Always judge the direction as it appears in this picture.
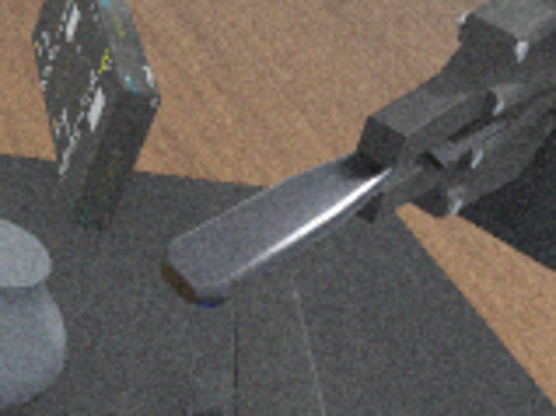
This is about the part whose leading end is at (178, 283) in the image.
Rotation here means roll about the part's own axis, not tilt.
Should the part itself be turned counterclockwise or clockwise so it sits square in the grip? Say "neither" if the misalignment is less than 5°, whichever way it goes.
counterclockwise

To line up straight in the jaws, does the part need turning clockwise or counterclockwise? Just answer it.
counterclockwise
